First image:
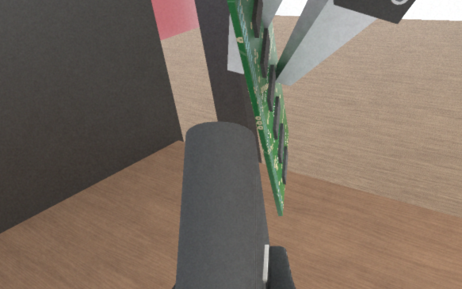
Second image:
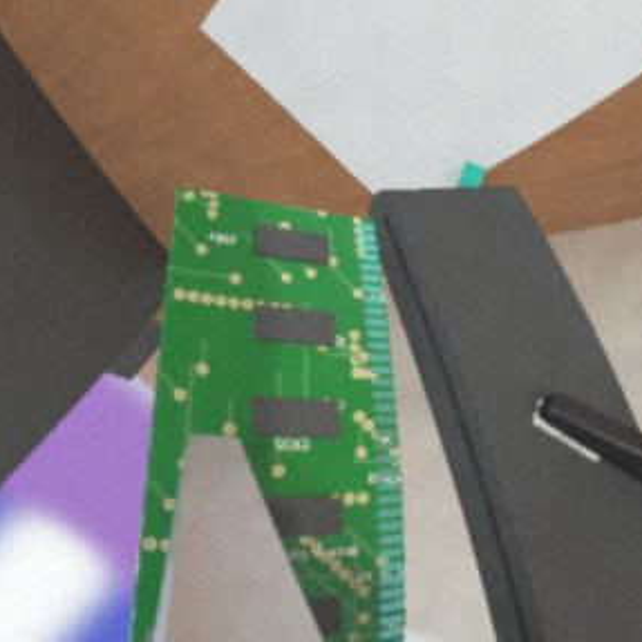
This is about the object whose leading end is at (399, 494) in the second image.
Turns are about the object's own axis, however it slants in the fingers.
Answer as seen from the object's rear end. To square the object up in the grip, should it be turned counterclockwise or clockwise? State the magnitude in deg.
counterclockwise, 26°
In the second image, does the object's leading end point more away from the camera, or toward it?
away
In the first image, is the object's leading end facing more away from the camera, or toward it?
toward
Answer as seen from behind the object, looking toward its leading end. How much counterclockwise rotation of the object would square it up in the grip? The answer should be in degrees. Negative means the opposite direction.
26
